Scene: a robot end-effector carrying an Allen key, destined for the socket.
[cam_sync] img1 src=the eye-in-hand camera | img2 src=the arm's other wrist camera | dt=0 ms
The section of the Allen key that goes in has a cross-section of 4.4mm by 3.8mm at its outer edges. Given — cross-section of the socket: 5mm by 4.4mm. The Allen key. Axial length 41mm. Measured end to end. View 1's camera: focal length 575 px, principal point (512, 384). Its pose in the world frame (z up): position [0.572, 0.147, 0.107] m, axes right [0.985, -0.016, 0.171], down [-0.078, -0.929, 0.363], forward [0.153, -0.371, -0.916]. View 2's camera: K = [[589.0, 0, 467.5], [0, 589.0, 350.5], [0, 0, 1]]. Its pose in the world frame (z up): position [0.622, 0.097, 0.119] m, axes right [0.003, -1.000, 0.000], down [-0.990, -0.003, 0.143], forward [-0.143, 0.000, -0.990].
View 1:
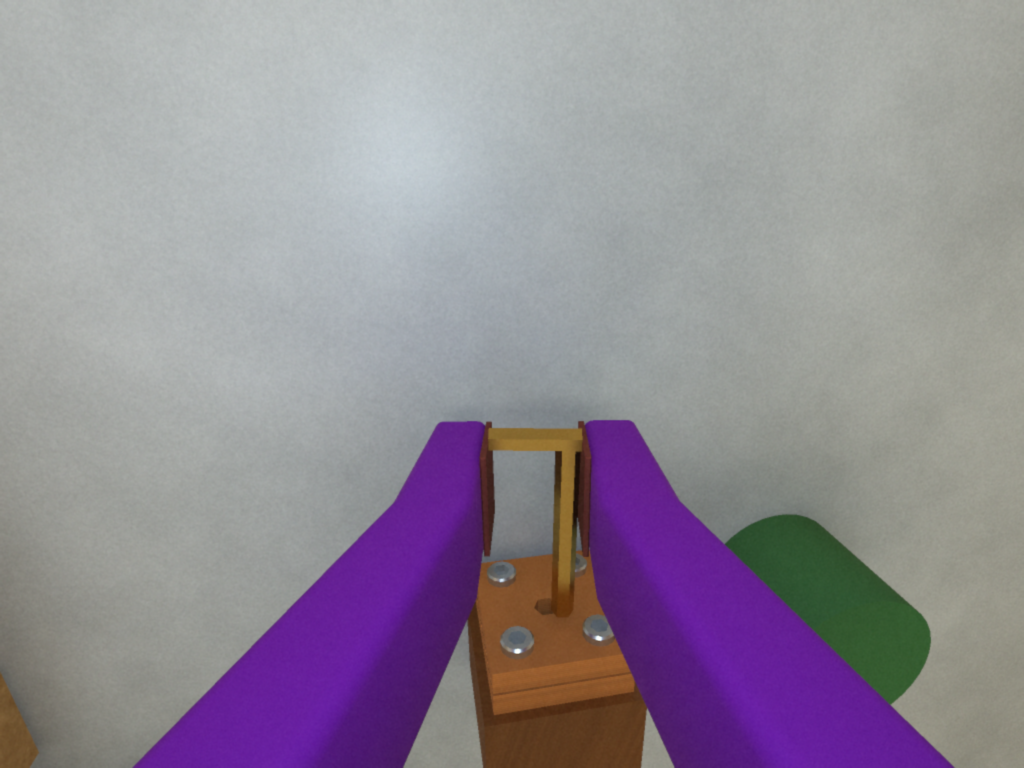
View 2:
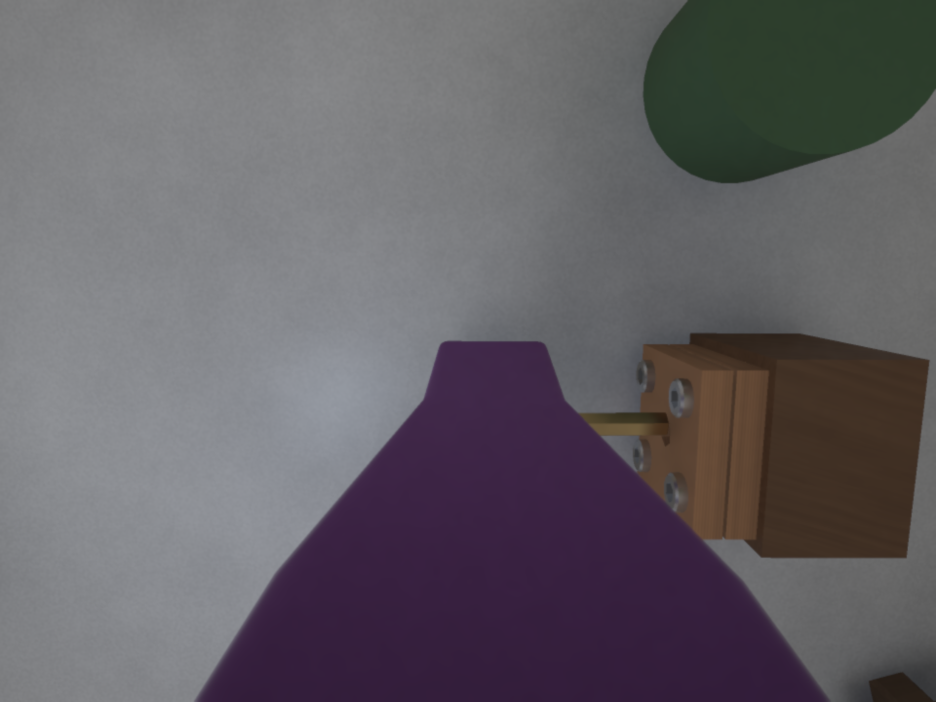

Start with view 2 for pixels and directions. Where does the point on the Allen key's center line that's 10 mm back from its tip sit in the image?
(607, 424)
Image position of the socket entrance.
(665, 433)
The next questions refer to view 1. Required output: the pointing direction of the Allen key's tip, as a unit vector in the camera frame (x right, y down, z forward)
[0.01, 0.91, 0.41]
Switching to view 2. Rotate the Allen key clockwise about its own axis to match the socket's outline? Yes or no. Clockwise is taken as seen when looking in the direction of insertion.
no
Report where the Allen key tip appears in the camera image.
(665, 423)
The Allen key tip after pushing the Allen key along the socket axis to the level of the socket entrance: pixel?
(672, 424)
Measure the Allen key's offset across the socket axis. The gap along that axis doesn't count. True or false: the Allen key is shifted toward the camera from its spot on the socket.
True
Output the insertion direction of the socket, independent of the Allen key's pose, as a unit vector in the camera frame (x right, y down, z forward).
[1.00, 0.00, 0.00]
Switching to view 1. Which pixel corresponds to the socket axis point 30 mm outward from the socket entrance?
(547, 477)
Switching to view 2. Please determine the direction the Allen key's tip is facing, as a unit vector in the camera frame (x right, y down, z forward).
[1.00, 0.00, 0.04]
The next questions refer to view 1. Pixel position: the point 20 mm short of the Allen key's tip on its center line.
(565, 528)
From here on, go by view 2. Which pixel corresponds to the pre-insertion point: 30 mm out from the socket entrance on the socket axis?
(496, 432)
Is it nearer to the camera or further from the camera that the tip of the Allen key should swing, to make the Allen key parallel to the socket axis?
nearer
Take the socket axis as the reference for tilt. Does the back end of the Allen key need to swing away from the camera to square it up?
Yes
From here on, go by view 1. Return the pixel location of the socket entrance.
(546, 606)
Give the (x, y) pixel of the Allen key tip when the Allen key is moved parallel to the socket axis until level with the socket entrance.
(562, 615)
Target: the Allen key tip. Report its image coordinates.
(562, 610)
